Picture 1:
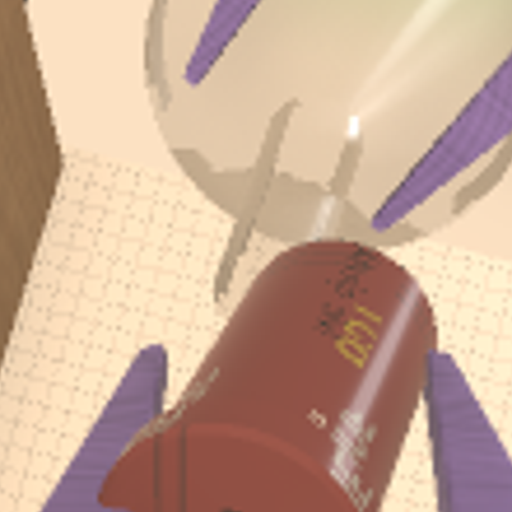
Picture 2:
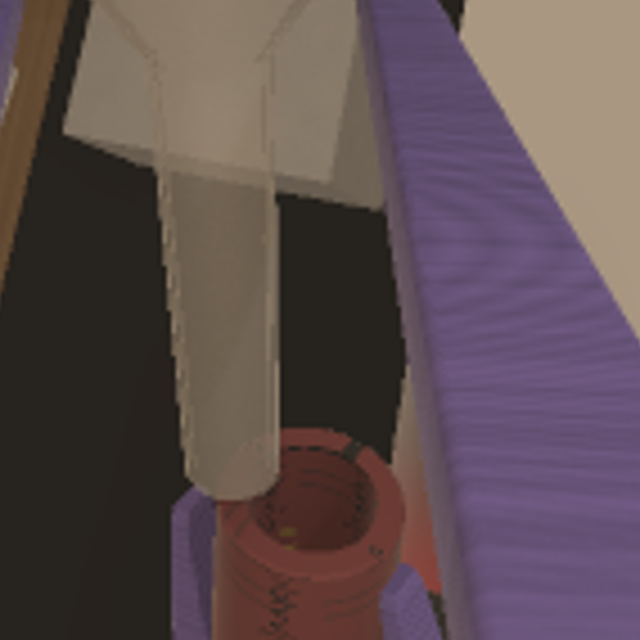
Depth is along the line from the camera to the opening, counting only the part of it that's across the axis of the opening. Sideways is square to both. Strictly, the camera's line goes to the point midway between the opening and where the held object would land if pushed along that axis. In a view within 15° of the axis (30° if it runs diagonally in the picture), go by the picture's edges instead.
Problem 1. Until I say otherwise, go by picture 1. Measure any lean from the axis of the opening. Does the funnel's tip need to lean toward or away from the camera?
It needs to lean away from the camera.
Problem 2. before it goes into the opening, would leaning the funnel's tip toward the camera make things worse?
yes
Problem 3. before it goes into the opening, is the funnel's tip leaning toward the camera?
yes
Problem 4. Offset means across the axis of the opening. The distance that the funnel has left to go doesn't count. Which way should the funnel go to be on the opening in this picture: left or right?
right
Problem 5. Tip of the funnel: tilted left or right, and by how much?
Right by 5°
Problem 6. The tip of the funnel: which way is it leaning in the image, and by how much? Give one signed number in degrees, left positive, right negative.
-5°
